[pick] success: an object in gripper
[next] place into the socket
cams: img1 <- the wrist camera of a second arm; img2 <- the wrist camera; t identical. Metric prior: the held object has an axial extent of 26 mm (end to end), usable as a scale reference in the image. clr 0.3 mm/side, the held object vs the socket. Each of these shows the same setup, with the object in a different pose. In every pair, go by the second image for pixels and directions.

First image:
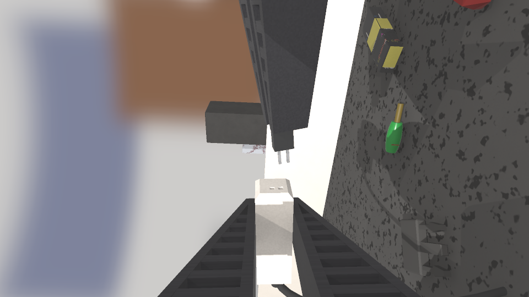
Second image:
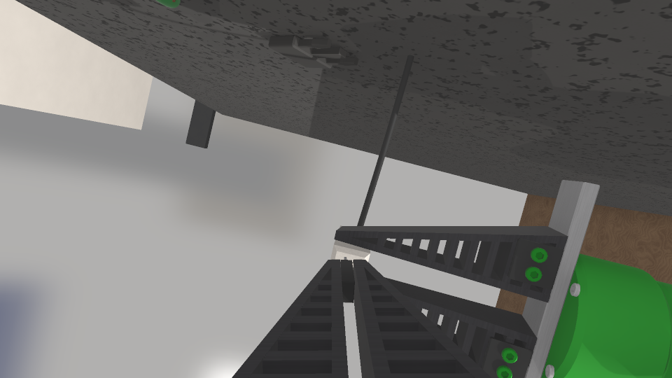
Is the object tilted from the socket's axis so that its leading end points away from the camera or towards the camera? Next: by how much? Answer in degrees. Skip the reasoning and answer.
Towards, 5°

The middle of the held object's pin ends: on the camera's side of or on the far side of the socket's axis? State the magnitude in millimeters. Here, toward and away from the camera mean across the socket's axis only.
Camera's side, 3.8 mm

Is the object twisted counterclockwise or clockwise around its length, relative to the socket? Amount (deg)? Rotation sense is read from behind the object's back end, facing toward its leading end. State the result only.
Counterclockwise, 9°

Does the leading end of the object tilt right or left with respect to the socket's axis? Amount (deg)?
Left, 6°

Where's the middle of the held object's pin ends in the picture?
(344, 262)

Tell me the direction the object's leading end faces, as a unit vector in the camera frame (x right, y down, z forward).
[-0.01, -0.20, 0.98]

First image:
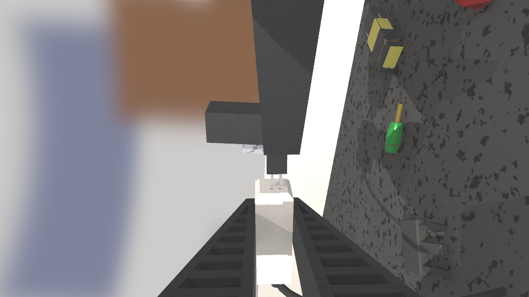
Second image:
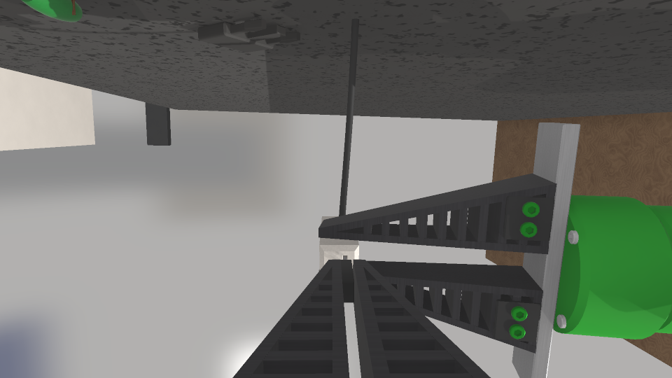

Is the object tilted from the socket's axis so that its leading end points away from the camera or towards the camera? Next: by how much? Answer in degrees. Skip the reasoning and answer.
0°

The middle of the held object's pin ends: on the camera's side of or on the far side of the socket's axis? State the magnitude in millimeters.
0.0 mm

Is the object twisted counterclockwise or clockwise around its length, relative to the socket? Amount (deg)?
0°

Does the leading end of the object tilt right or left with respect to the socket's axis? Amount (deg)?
0°

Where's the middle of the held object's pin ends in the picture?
(344, 262)

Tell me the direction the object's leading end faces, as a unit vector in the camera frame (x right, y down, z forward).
[-0.01, -0.20, 0.98]

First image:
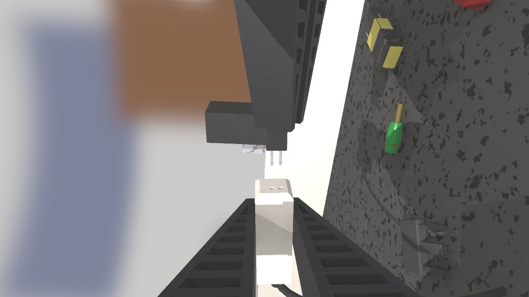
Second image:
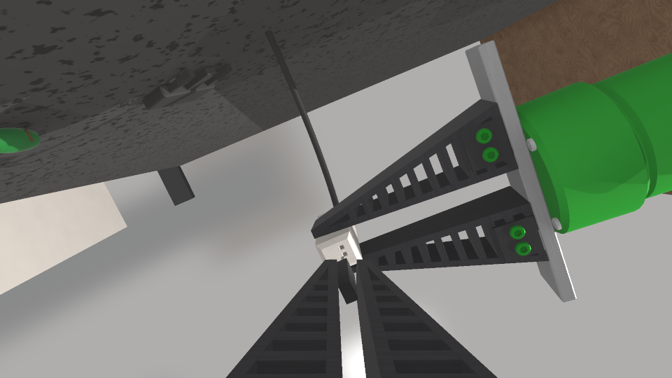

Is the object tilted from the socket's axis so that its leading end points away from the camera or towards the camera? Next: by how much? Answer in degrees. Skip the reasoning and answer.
0°

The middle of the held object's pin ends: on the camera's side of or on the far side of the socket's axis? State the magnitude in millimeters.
Far side, 0.1 mm

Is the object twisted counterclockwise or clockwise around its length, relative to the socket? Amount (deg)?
0°

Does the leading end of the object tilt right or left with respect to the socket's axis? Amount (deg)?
0°

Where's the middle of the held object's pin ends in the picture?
(344, 261)

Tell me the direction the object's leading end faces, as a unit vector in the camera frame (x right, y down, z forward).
[-0.02, -0.23, 0.97]
